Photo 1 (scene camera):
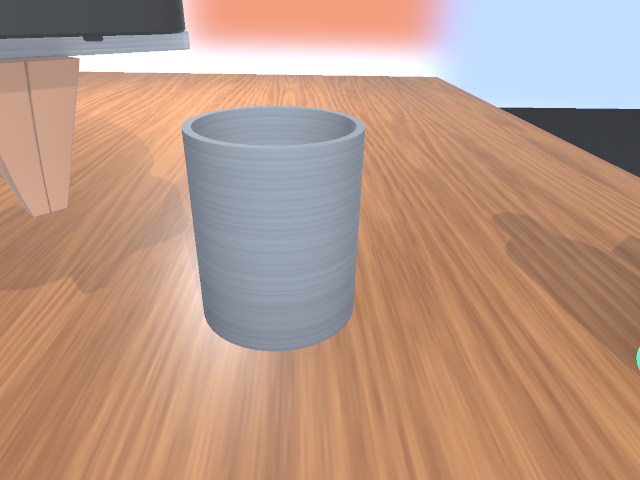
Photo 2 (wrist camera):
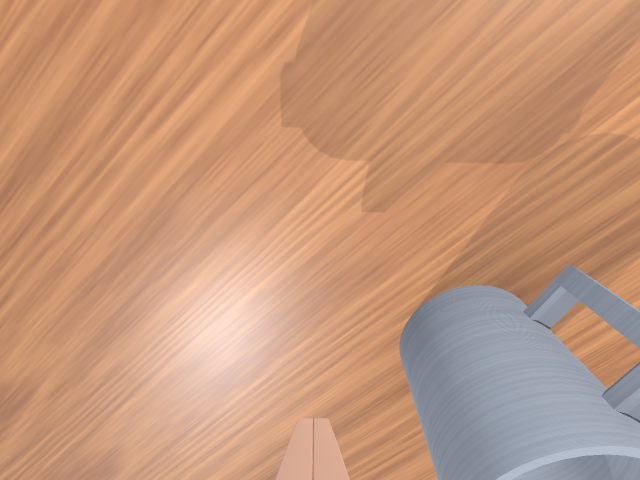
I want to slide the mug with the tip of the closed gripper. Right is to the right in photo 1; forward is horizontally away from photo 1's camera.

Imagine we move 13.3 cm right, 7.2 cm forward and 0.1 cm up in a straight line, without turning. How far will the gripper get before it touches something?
About 4.0 cm
